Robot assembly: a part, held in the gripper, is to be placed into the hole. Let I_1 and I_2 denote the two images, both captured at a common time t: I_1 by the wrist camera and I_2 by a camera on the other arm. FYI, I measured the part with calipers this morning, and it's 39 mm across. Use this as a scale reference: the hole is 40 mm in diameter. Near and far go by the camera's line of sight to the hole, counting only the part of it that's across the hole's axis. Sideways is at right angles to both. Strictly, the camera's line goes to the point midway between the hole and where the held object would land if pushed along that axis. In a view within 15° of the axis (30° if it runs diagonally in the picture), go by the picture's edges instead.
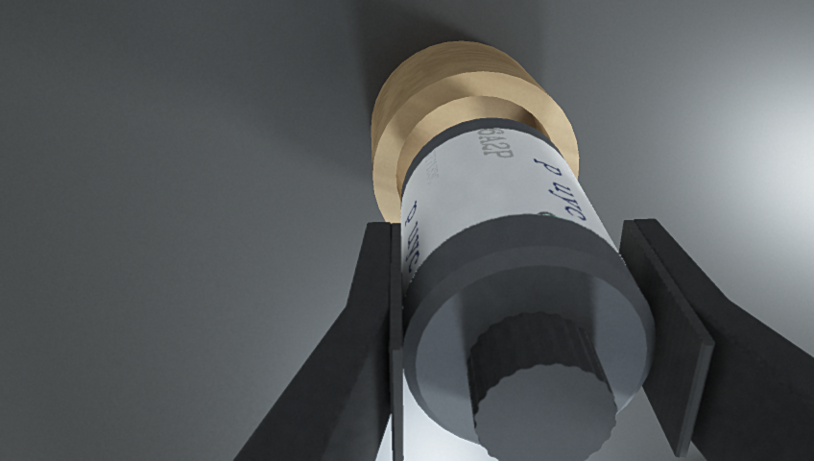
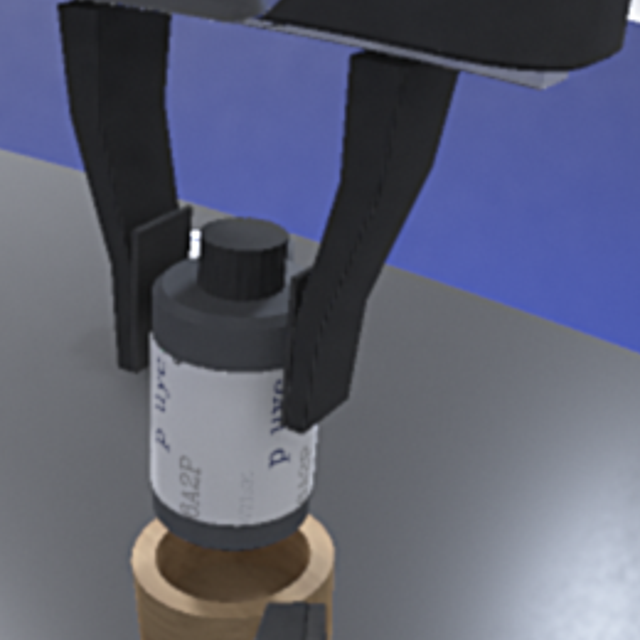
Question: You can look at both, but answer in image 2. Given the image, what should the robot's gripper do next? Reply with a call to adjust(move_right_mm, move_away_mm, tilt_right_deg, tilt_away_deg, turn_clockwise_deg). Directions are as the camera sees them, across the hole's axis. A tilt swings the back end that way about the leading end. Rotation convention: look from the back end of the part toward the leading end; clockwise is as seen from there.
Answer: adjust(0.1, 0.1, -3, 0, 0)

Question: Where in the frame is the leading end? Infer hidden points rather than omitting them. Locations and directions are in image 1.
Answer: (485, 196)

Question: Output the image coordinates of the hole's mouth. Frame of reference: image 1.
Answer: (476, 175)

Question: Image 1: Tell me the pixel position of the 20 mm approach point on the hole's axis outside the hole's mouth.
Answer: (489, 207)

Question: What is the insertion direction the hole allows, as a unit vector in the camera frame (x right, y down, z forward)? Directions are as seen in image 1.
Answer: [-0.06, -0.43, 0.90]

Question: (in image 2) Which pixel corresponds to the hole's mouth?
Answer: (232, 552)

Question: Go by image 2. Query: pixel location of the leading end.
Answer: (230, 508)

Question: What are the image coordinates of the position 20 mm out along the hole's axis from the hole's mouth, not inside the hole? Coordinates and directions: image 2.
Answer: (230, 487)

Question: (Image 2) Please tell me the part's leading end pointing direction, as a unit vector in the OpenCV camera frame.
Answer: [-0.11, 0.76, 0.64]

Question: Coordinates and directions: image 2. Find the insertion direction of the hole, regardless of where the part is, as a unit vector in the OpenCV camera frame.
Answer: [-0.05, 0.76, 0.64]

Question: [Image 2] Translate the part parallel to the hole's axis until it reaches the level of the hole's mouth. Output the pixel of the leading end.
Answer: (232, 553)

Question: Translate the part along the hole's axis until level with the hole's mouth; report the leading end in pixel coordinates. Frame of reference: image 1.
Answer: (476, 174)
